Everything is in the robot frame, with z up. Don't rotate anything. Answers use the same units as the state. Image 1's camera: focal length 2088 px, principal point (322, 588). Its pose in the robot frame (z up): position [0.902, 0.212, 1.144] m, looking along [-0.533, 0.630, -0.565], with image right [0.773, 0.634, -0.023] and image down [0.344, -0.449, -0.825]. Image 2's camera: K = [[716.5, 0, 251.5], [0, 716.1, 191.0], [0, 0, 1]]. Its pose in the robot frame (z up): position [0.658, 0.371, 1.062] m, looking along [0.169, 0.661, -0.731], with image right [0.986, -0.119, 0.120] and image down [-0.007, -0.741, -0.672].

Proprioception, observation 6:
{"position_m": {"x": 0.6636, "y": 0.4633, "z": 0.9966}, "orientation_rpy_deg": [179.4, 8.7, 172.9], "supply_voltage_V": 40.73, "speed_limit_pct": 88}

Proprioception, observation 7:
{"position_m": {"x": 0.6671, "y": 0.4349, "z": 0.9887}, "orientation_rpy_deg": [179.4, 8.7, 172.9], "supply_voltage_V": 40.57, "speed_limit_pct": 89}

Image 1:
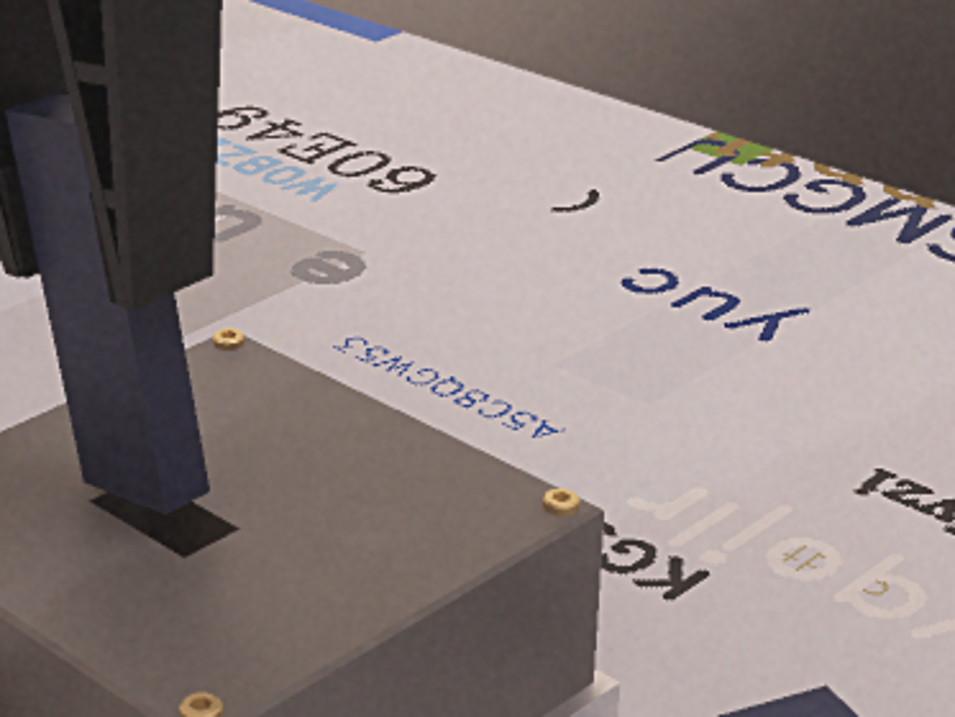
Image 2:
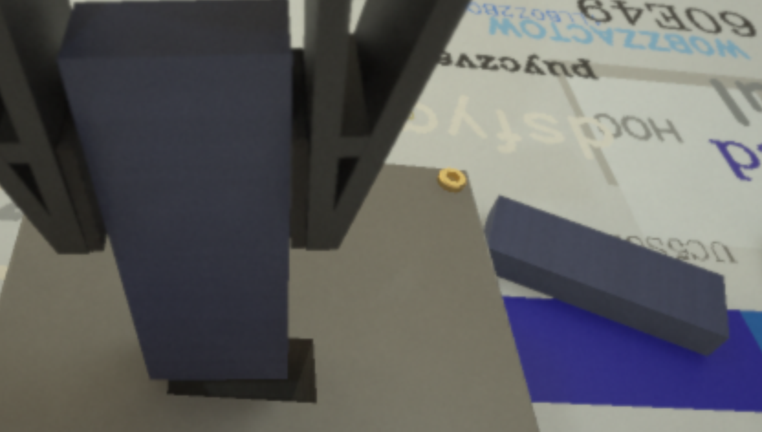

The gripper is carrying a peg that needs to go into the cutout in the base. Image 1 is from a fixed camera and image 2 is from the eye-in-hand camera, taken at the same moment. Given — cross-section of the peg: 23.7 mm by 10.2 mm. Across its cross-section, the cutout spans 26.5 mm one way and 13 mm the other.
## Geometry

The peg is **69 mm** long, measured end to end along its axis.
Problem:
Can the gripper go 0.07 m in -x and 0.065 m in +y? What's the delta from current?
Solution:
{"x": -0.0700, "y": 0.0650, "z": 0.0000}
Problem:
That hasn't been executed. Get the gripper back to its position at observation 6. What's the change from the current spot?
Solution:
{"x": -0.0035, "y": 0.0284, "z": 0.0079}
